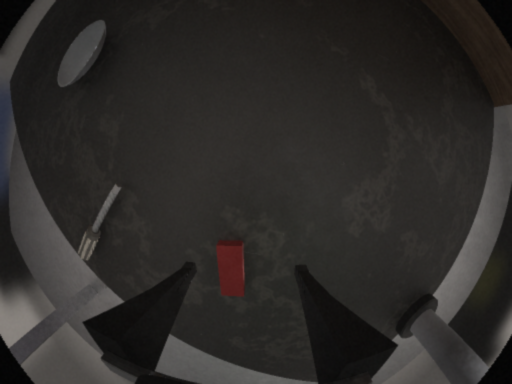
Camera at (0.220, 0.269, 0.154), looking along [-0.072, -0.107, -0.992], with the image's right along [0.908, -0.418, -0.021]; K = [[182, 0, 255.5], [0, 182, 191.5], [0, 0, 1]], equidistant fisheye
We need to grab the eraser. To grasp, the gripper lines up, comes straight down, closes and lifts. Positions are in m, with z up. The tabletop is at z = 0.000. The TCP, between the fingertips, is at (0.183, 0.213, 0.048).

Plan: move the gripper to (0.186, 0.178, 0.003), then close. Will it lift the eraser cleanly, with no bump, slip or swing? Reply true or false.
false

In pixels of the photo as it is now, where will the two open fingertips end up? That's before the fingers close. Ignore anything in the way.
(232, 271) and (301, 270)

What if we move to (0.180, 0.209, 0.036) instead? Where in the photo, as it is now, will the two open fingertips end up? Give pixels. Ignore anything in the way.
(200, 263) and (289, 265)
